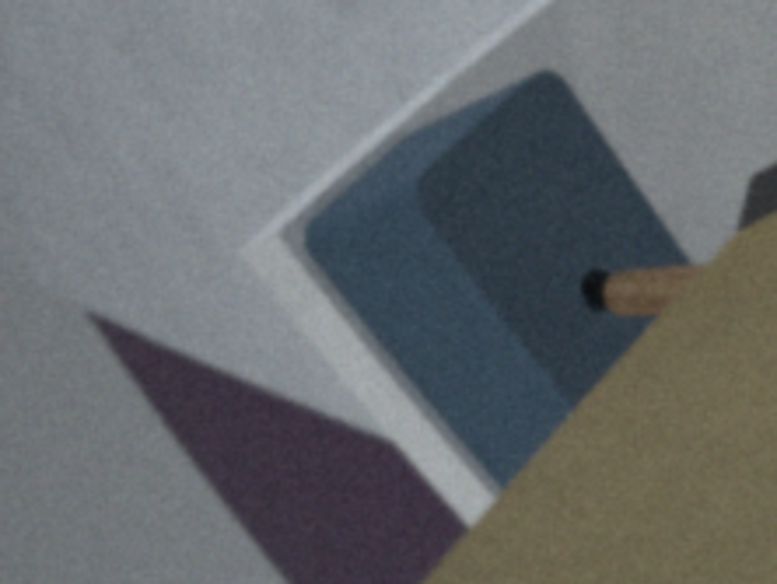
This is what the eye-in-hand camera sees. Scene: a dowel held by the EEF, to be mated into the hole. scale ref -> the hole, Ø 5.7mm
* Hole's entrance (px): (600, 289)
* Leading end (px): (622, 293)
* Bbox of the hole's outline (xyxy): [582, 267, 618, 311]
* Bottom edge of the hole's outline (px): (604, 311)
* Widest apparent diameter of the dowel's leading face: 45 px
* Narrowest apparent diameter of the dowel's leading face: 38 px
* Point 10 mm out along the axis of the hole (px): (648, 279)
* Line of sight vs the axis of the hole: 36 deg
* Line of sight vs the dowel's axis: 31 deg
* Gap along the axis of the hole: 7.9 mm
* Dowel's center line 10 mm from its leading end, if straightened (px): (674, 283)
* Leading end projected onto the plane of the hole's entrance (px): (585, 300)
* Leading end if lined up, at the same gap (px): (637, 281)
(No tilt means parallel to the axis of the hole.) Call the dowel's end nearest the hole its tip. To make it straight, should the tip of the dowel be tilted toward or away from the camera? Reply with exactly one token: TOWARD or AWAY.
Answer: TOWARD
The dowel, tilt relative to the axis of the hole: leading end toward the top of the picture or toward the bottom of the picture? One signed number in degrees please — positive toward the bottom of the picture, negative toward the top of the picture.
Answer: -4
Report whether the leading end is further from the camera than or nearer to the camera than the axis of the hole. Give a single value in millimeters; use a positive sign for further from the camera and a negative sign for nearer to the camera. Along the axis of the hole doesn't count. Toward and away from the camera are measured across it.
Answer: -2.6
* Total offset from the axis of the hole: 2.8 mm
